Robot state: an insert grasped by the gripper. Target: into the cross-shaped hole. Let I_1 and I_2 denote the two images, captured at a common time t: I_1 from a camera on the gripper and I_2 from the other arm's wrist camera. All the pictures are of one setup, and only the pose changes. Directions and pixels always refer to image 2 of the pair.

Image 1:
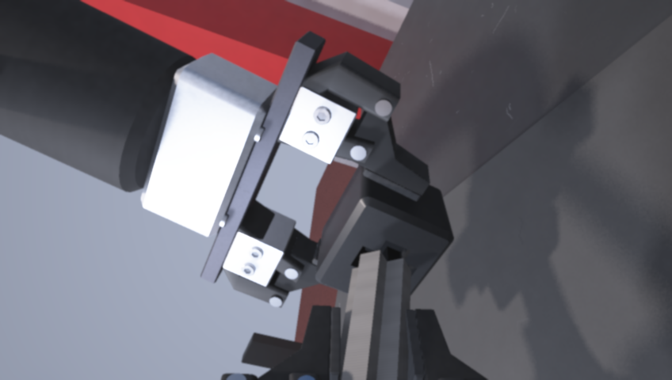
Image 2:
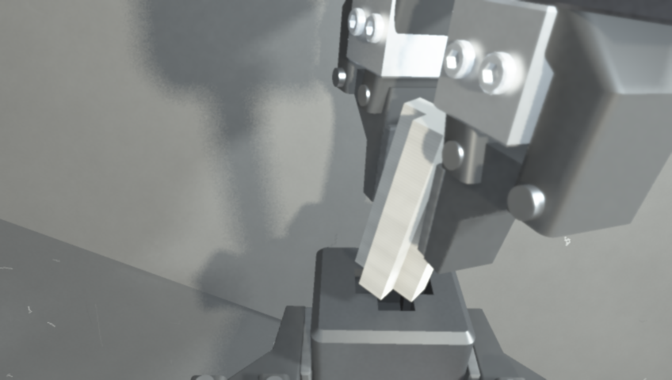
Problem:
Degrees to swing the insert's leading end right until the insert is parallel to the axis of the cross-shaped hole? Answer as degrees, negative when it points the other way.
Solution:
11

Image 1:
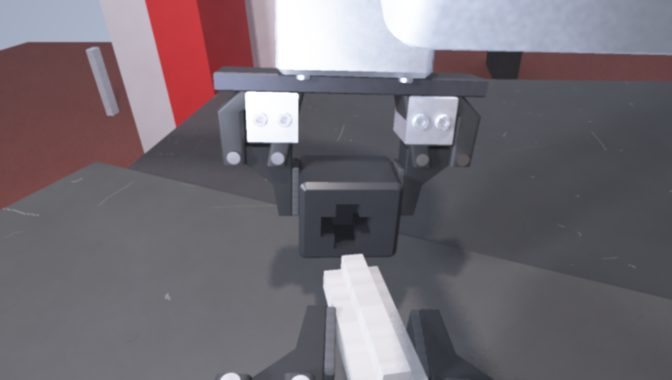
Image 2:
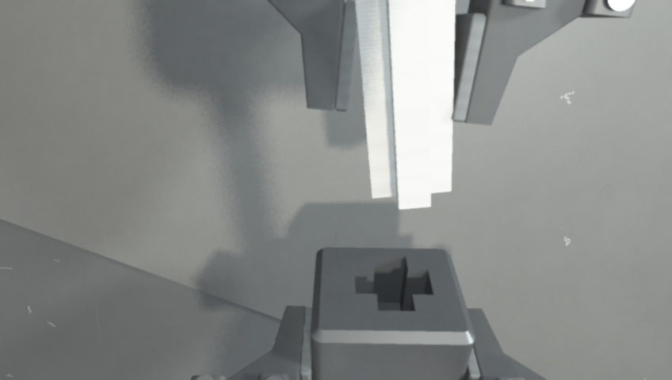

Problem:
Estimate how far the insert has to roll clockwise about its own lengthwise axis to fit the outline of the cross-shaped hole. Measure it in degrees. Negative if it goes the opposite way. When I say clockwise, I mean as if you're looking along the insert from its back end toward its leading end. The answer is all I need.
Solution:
0

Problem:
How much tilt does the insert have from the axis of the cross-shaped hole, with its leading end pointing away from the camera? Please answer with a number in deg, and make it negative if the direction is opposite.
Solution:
-1

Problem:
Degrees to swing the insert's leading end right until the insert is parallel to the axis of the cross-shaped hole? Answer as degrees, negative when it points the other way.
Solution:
-8

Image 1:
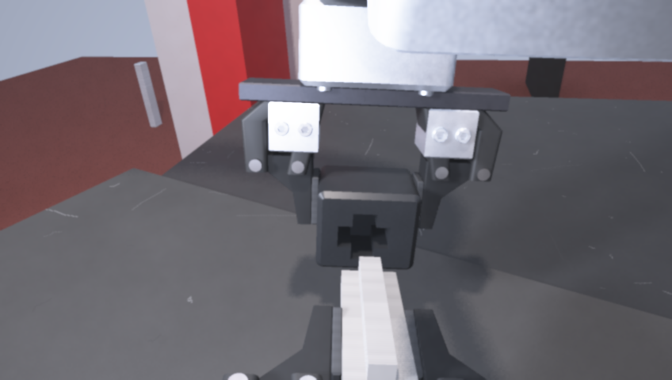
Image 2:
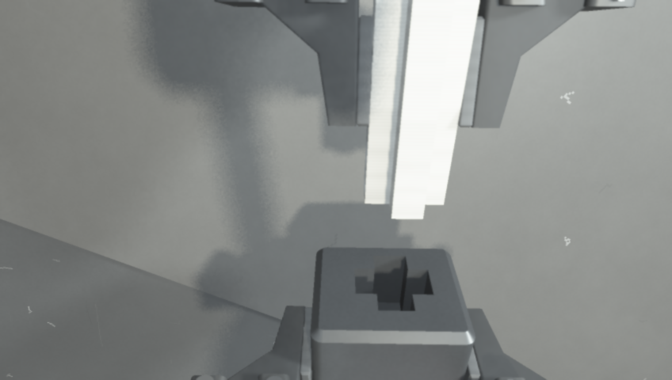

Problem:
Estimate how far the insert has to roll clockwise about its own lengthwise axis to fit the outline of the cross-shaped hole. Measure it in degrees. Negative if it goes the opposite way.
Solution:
0

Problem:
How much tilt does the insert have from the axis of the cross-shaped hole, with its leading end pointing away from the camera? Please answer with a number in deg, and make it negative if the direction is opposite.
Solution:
0

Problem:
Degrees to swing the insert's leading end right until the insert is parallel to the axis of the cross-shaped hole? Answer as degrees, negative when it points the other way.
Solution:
0

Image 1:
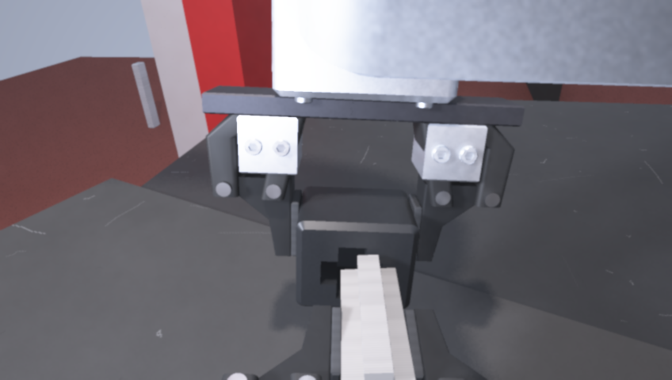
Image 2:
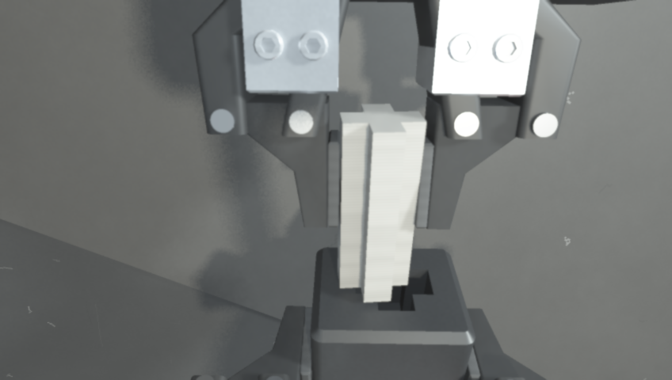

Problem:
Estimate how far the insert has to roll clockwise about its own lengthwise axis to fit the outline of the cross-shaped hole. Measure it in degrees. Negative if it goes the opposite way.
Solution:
5

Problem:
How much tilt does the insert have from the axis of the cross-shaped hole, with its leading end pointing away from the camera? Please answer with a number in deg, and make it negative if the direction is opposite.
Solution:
-4

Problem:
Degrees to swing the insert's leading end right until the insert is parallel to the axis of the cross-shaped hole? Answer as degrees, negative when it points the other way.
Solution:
-1

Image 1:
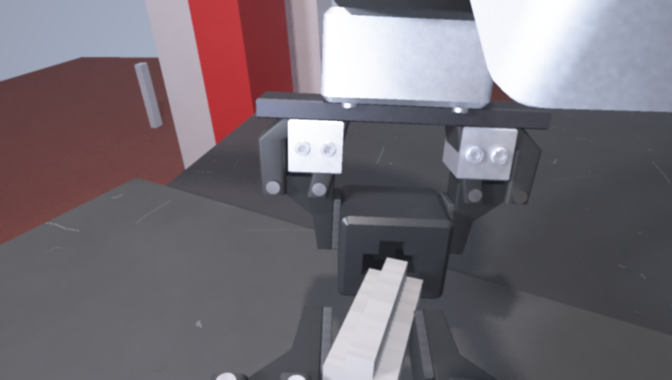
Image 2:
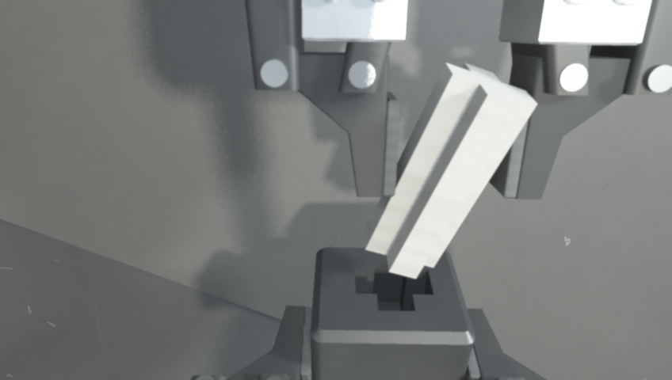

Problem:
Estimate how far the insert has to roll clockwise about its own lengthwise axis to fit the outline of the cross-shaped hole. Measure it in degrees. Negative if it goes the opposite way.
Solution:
0

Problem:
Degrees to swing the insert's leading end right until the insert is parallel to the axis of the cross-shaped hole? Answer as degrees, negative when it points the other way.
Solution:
18
